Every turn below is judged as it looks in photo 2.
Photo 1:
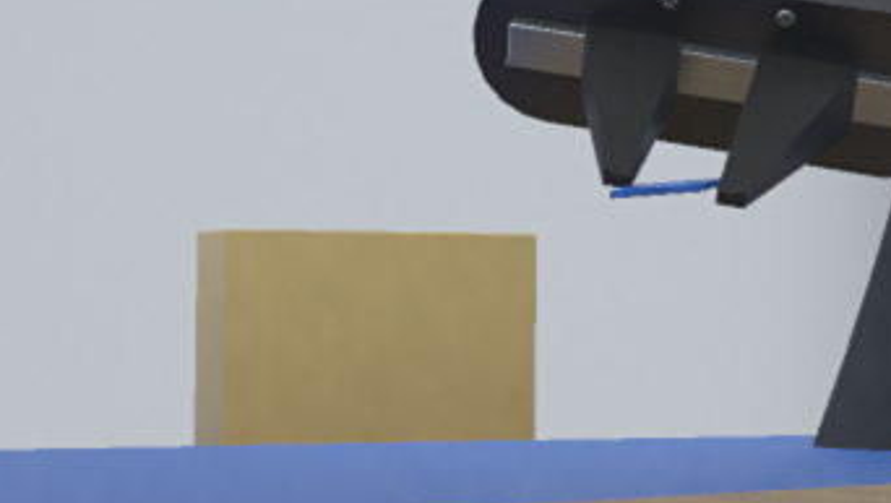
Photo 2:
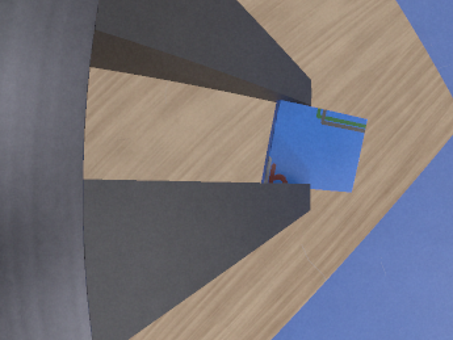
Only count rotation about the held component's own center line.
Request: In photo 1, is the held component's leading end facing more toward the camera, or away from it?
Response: Toward
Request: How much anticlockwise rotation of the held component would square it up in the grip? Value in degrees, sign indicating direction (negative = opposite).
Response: 14
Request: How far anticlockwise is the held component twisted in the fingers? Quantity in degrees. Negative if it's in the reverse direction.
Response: -14
